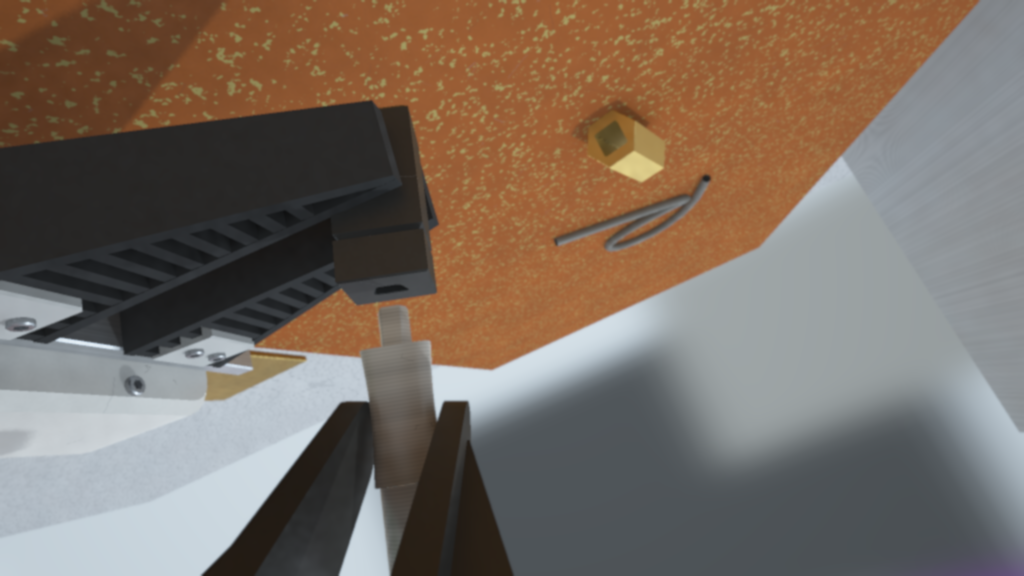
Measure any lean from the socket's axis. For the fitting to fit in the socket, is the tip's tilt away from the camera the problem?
No

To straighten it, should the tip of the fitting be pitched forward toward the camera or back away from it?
The tip should be pitched back away from the camera.

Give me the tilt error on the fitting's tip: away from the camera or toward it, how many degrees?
Toward the camera, 7.1°

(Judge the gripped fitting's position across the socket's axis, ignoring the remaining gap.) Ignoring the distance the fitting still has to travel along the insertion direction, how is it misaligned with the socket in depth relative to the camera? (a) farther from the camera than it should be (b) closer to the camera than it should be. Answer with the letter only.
b

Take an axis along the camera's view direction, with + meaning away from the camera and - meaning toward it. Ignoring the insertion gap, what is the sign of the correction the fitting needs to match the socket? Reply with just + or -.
+

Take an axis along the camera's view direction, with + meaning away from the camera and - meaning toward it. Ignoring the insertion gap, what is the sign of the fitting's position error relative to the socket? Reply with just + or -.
-
